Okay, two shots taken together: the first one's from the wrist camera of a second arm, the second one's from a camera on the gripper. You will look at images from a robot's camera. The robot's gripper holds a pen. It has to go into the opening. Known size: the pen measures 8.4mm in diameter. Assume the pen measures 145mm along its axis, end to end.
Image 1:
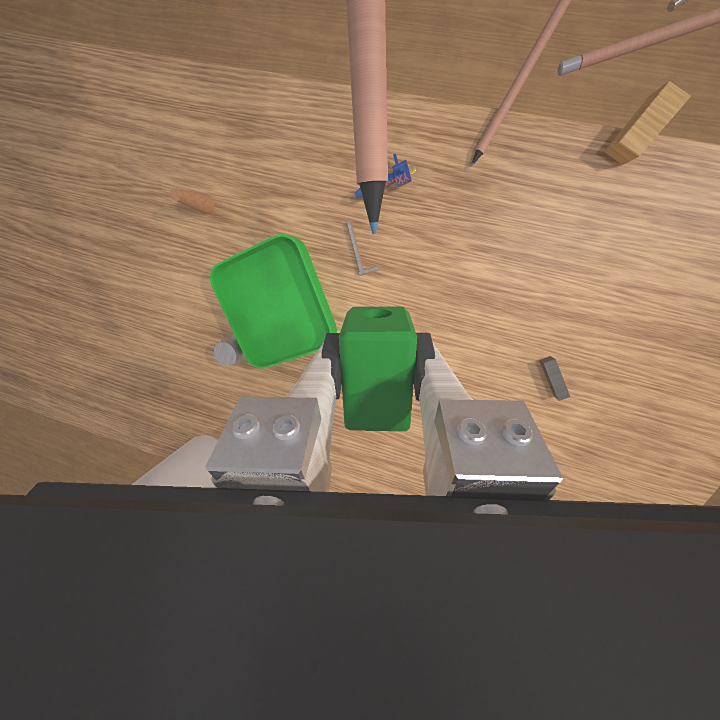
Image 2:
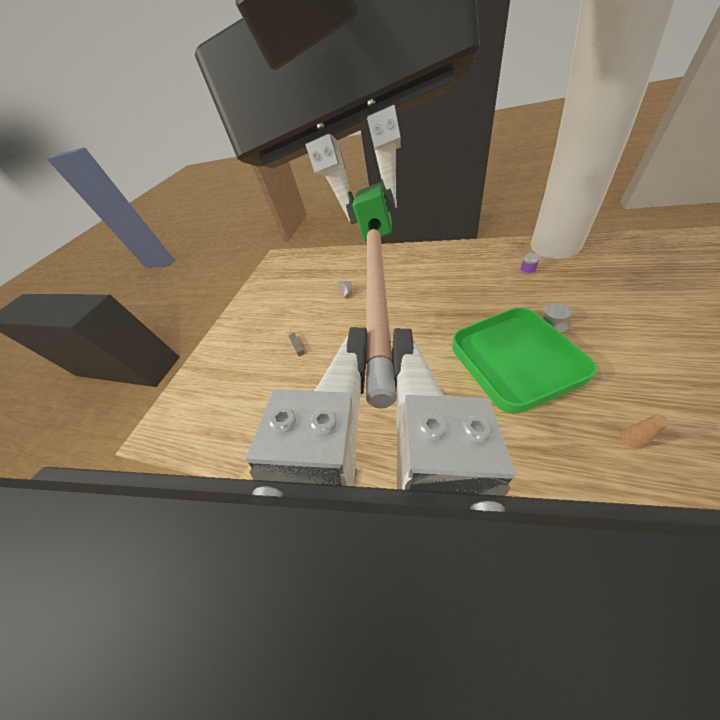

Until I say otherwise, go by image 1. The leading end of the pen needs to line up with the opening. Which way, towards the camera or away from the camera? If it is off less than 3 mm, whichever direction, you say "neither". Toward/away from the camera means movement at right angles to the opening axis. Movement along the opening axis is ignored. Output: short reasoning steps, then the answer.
Image 1: leading end at (374, 234), opening at (377, 313)
Image 2: leading end at (373, 229), opening at (374, 225)
Let g be the gap along the axis, d the offset away from image 1's camera, and s the offset to the right in image 1
s ≈ -1.1 mm
In image 1 it looks 22.4 mm out along the axis: 0.95 g + 0.3 d = 22.4
In image 2 it looks 2.8 mm out along the axis: 0.28 g + 0.89 d + 0.35 s = 2.8
Solving: g = 24.9 mm, d = -4.3 mm
So: Away

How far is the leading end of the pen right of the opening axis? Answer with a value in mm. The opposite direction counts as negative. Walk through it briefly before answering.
Leading end at (374, 234), opening at (377, 313)
Gap along the axis ≈ 24.8 mm
Pushed straight in, it lands at (374, 317)
Its miss has a component of 3.3 px left
Scale that way ≈ 2.98 px/mm
Offset = 3.3 / 2.98 = 1.1 mm
So: -1.1
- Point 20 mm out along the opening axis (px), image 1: (377, 250)
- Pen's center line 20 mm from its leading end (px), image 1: (371, 149)
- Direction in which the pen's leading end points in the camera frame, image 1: [0.06, 0.89, 0.44]
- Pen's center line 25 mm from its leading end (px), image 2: (374, 243)
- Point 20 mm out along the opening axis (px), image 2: (373, 234)
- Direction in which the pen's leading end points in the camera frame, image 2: [0.02, -0.67, 0.74]
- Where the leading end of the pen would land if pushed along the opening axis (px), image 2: (374, 218)

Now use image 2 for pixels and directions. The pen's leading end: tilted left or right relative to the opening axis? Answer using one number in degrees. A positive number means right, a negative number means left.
-2
